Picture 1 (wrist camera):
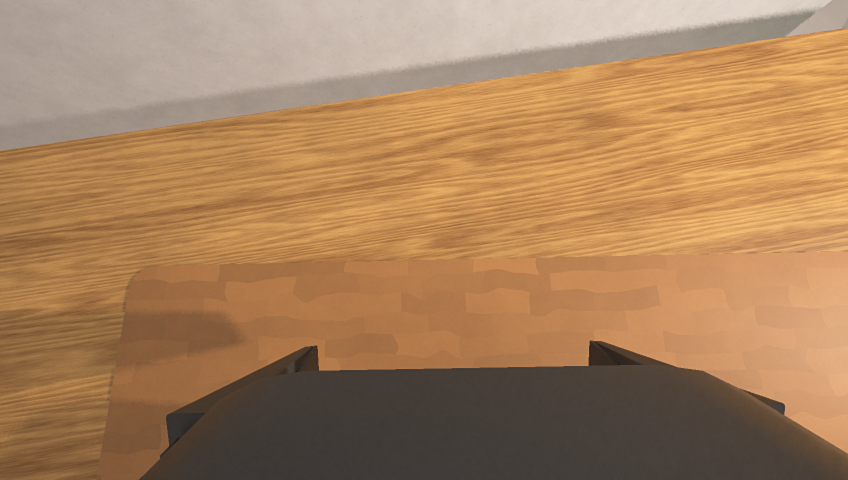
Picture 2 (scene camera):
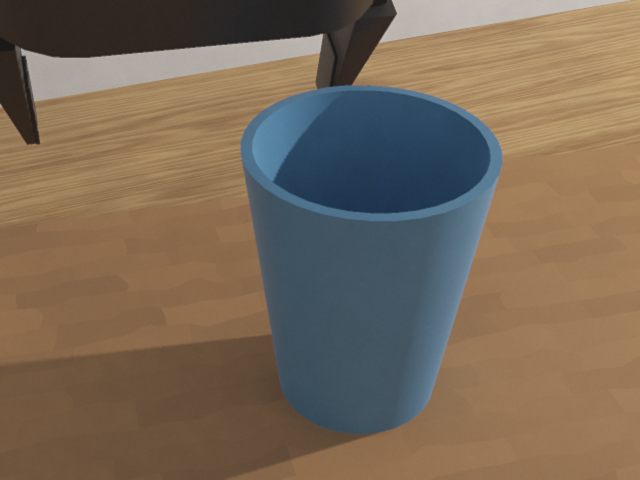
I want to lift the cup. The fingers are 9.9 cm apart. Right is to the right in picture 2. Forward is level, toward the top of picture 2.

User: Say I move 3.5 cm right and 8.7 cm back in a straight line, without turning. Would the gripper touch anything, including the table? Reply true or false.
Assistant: true
